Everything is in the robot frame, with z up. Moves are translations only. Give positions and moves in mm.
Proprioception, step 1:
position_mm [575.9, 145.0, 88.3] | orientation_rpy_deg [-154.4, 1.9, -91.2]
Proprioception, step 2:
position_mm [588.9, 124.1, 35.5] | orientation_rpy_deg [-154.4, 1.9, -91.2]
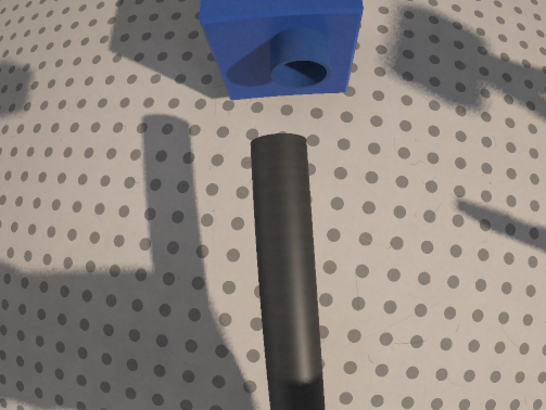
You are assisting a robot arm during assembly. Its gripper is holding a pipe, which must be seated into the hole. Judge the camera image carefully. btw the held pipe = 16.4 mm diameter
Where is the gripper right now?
[588.9, 124.1, 35.5]
